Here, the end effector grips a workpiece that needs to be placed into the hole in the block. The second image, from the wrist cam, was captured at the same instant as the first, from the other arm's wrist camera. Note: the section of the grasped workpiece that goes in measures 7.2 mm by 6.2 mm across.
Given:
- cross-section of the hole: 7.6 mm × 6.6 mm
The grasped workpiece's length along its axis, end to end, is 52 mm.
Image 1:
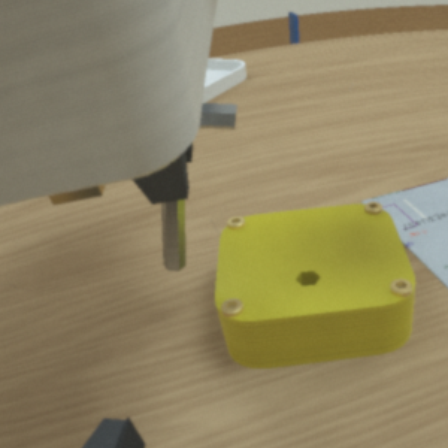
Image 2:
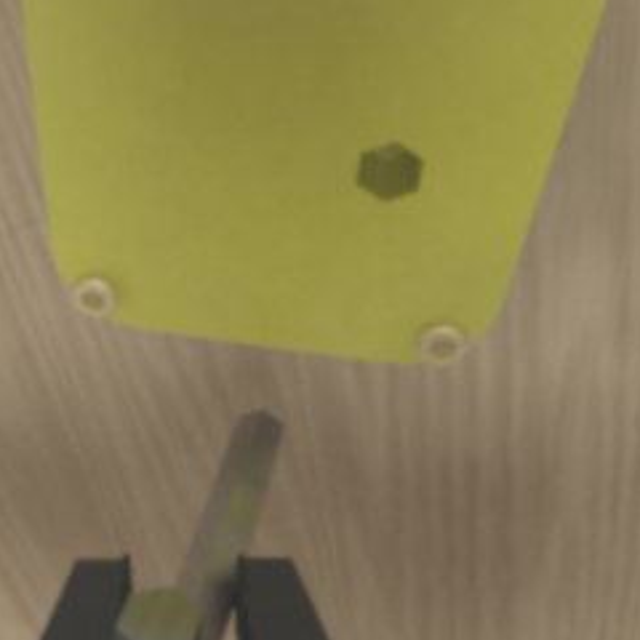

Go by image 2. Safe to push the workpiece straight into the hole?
Not yet. Tilt the workpiece's tail end 5° right and 11° farther from the camera, pivoting on its tip. Move the workpiece 11.3 mm right and 40.7 mm closer to the camera. Then push it straight in.
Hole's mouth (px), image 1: [308, 278]
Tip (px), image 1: [174, 266]
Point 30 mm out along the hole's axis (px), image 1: [299, 189]
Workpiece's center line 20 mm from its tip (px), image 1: [173, 208]
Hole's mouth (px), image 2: [389, 172]
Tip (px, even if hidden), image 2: [261, 428]
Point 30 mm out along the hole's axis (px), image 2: [381, 373]
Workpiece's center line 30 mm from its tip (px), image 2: [205, 592]
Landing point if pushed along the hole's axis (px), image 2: [263, 415]
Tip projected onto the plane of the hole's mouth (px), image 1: [176, 272]
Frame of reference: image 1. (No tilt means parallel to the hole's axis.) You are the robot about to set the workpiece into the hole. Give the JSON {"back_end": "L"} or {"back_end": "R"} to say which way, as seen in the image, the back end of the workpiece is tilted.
{"back_end": "R"}
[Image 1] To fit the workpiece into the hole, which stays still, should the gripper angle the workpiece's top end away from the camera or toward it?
Angle the top end 4 degrees toward the camera.
